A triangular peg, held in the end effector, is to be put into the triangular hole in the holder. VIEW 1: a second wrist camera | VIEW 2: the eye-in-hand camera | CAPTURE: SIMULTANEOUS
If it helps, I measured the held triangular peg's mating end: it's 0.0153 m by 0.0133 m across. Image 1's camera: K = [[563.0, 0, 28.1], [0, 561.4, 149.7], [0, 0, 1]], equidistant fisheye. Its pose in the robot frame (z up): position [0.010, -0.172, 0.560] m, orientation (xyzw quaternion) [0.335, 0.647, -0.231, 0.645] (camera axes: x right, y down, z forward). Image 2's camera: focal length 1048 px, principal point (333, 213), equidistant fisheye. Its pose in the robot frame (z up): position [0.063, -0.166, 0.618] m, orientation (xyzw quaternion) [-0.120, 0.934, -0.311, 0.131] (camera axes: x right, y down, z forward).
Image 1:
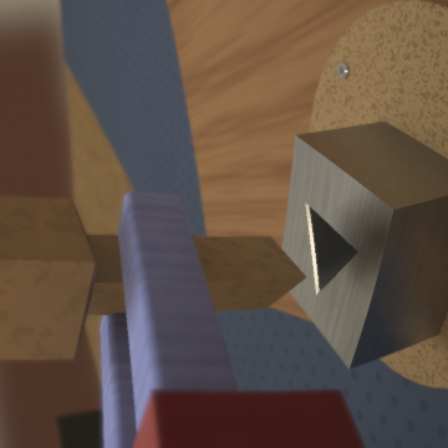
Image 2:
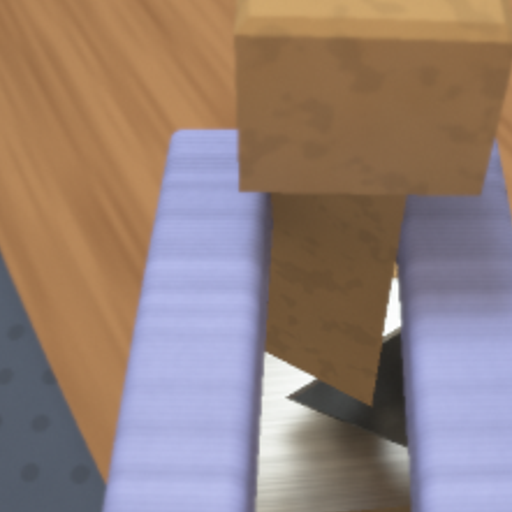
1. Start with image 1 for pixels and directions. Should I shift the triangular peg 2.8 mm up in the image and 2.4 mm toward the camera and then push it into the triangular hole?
No. Tilt the triangular peg's back end 9° down in the image and 9° away from the camera, pivoting on its tip. Then make that move, and slide it straight in.
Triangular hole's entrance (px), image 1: (325, 250)
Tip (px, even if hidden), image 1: (285, 273)
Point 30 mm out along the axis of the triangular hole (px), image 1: (194, 279)
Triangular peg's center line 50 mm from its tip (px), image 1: (45, 276)
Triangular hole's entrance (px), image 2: (372, 388)
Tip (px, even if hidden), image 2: (333, 355)
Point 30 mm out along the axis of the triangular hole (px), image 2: (334, 257)
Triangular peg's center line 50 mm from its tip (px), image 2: (360, 68)
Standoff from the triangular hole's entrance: 9.5 mm
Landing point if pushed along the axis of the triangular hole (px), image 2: (345, 391)
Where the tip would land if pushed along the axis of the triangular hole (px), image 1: (322, 264)
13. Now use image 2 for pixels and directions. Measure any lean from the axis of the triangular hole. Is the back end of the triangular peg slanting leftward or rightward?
It slants rightward.
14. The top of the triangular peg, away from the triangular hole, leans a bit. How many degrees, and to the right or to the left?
12° to the right
